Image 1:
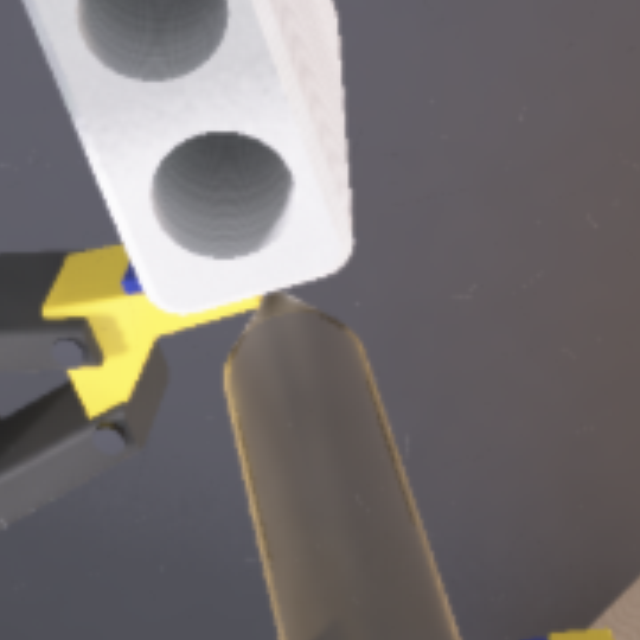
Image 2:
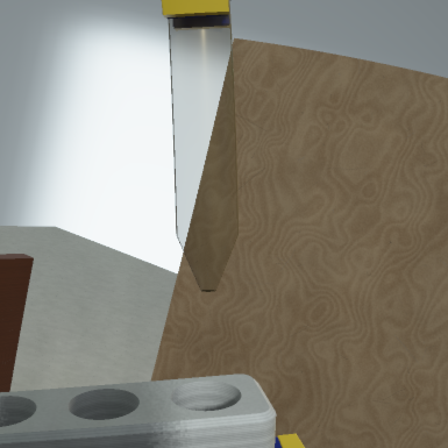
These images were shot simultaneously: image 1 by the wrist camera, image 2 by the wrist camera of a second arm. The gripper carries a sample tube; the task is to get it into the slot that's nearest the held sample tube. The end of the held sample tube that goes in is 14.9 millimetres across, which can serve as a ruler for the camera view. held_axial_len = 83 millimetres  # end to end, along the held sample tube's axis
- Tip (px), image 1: x=277, y=306
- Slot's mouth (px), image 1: x=222, y=196
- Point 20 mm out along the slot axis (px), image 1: x=219, y=284
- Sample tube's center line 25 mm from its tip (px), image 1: x=313, y=438
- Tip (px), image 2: x=208, y=290
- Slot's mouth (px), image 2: x=205, y=395
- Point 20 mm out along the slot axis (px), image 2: x=204, y=317
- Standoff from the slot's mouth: 24.5 mm
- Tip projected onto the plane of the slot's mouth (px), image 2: x=209, y=384
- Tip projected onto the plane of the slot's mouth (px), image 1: x=276, y=196

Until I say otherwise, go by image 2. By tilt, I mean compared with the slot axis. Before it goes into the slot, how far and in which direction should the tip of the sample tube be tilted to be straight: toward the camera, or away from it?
8° away from the camera

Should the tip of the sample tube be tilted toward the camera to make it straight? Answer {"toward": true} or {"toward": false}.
{"toward": false}

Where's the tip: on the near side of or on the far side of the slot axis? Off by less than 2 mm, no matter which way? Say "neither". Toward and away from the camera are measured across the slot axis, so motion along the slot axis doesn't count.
Far side
